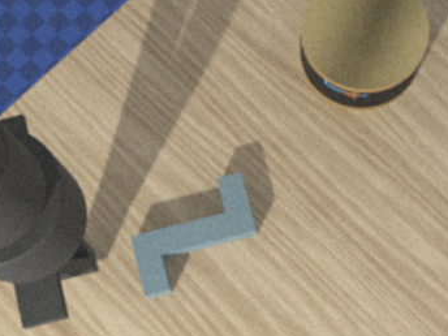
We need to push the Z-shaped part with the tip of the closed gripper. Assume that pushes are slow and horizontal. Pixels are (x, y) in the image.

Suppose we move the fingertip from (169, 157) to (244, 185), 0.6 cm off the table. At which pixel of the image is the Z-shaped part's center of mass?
(194, 236)

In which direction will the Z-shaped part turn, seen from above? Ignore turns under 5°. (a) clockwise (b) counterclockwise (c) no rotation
a
